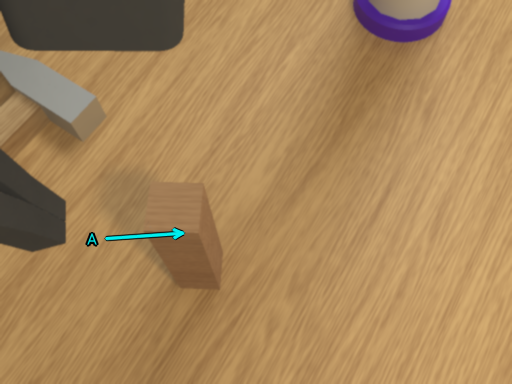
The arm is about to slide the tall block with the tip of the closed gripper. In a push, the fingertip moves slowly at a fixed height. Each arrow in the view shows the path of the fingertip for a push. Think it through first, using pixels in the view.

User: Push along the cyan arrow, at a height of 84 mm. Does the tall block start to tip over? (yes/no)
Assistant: Center of mass: (190, 243)
Path: (106, 238) to (182, 233)
The push is 84 mm up, and the edge of the base is 16 mm past the center of mass.
Tipping takes table friction over about 0.2, and most tables have more.
Answer: yes
